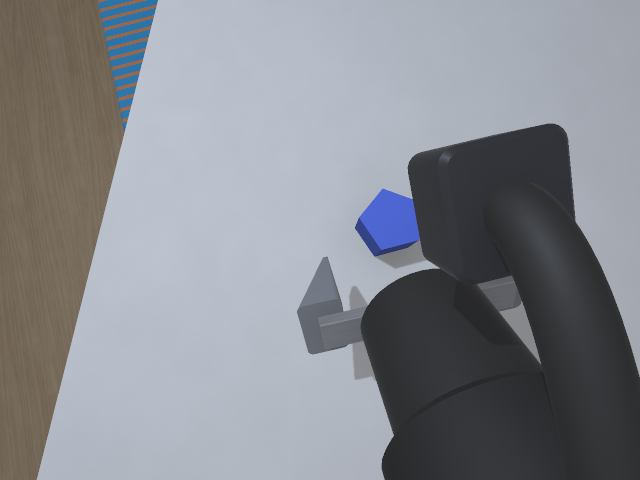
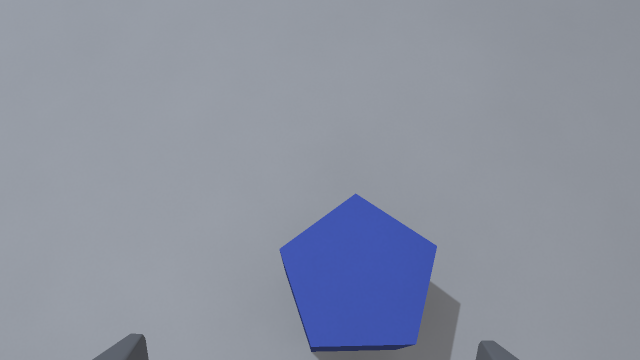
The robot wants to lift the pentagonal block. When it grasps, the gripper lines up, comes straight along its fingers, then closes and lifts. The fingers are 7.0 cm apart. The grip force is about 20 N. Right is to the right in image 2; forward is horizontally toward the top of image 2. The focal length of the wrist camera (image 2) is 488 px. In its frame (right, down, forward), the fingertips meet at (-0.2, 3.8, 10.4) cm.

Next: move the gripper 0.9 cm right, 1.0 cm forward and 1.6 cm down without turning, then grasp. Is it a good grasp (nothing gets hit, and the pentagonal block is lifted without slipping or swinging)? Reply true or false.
true

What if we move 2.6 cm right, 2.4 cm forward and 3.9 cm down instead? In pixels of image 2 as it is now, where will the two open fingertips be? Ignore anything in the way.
(283, 276) and (510, 280)

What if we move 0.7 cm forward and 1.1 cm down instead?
(165, 328) and (458, 334)

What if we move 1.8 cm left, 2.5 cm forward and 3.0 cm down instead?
(129, 268) and (370, 273)

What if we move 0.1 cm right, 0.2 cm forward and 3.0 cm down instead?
(185, 352) and (442, 357)
